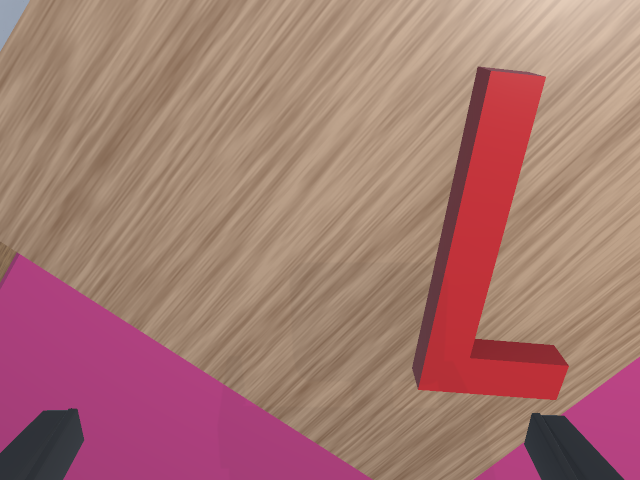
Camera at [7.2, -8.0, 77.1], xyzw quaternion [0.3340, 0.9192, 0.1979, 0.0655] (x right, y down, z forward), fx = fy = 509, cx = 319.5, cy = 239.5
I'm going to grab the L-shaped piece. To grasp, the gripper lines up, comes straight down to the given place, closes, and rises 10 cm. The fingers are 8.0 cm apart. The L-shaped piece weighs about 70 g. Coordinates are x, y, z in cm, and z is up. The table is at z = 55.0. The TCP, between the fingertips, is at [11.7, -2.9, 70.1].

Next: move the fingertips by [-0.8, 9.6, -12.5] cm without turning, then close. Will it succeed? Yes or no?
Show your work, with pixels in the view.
Open fingertips: [371, 335] and [544, 338]
Their height above the table: 2.6 cm
Way in: clear.
Between the pads: nothing. They close 0.9 cm short of it.
Answer: No
